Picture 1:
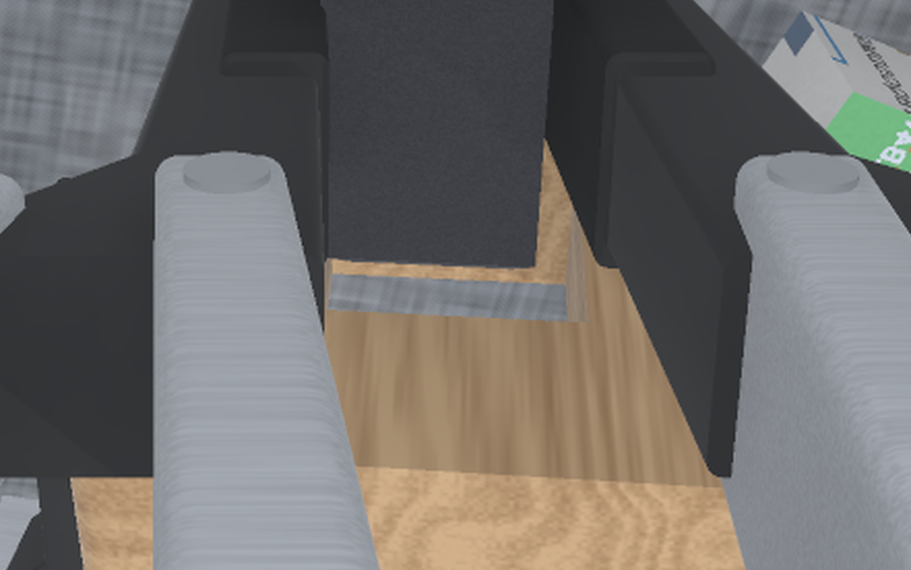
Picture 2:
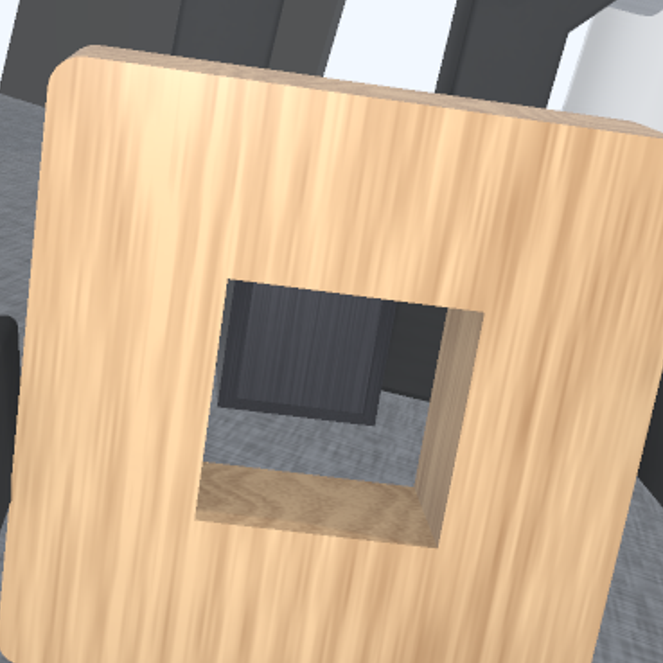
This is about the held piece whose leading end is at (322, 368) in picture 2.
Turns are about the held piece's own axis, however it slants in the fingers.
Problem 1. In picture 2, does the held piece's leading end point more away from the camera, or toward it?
Away
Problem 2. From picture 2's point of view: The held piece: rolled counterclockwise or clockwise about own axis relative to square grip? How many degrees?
7.9° clockwise
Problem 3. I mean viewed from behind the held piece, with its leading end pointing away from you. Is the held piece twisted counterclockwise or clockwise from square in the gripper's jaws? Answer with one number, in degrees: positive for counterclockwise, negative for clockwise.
-7.9
